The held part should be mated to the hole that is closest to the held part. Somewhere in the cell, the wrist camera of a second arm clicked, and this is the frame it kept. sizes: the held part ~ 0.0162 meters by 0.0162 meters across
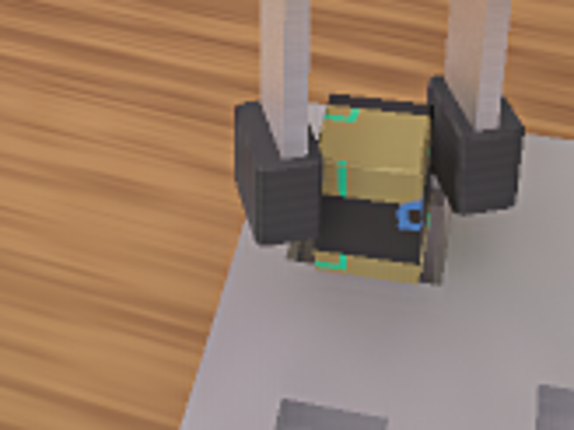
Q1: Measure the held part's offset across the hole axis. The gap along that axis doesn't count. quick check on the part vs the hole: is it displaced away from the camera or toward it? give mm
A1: toward the camera, 6 mm

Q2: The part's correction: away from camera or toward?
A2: Away from the camera.

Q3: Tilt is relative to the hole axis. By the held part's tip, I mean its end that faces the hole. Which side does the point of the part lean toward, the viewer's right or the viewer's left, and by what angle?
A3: The viewer's right, 2°

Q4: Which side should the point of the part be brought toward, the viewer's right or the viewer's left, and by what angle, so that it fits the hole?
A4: The viewer's left, 2°

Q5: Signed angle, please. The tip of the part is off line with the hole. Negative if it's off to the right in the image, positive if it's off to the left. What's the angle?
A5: -2°

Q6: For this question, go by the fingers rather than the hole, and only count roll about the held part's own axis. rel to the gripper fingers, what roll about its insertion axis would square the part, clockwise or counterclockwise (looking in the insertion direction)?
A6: counterclockwise

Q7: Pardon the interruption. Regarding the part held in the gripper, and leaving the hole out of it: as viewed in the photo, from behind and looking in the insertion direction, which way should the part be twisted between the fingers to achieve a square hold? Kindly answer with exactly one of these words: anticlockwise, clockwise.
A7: anticlockwise

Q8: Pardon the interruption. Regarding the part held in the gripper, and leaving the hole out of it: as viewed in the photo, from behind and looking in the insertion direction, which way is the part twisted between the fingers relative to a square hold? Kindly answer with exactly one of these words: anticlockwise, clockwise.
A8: clockwise
